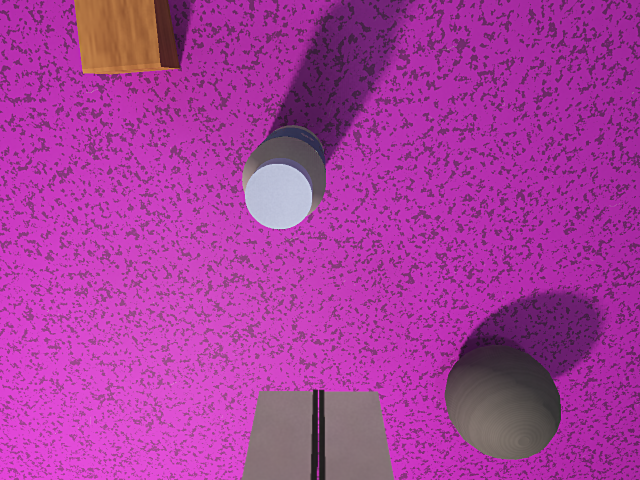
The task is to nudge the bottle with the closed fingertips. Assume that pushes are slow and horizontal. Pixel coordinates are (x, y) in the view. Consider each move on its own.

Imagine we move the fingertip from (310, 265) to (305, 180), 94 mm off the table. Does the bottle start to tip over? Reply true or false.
true

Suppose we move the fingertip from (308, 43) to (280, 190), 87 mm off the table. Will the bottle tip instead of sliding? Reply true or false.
true
